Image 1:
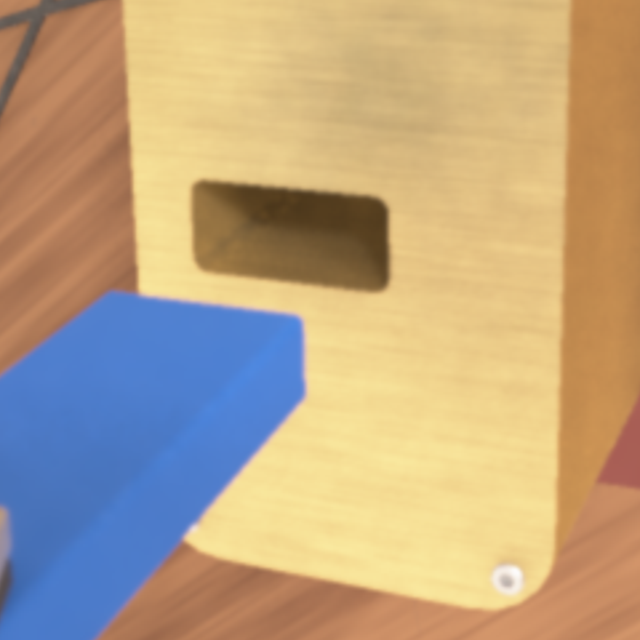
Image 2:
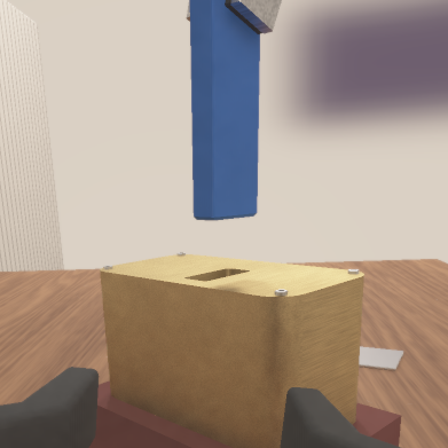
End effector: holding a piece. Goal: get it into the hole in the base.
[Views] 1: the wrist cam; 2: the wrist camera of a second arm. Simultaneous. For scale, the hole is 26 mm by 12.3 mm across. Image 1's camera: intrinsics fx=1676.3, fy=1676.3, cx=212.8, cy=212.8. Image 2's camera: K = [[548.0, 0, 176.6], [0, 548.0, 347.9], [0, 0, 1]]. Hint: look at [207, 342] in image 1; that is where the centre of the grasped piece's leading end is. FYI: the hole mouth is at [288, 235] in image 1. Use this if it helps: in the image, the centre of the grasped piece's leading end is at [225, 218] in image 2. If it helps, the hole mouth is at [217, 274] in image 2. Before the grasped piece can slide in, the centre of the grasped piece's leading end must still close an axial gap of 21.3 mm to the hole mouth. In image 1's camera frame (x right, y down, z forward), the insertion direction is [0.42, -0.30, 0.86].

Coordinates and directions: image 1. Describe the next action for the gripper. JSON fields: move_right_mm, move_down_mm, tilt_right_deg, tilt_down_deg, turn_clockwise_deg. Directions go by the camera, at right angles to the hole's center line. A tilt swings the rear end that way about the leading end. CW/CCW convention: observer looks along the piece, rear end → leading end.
{"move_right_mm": 0.9, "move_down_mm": -5.8, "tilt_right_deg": -1, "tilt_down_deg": -1, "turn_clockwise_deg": 0}
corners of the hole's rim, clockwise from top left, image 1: [189, 177], [389, 197], [390, 295], [193, 271]
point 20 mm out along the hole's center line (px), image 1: [220, 291]
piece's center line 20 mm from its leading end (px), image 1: [128, 416]
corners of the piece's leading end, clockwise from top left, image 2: [196, 219], [237, 215], [253, 216], [213, 220]
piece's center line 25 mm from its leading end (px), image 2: [225, 144]
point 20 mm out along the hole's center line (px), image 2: [216, 221]
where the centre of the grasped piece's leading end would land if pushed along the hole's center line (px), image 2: [227, 276]
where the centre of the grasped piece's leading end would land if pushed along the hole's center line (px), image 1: [280, 278]

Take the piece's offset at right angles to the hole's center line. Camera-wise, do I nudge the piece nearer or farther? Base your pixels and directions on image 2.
farther

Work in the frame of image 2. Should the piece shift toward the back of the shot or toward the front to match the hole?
Toward the back
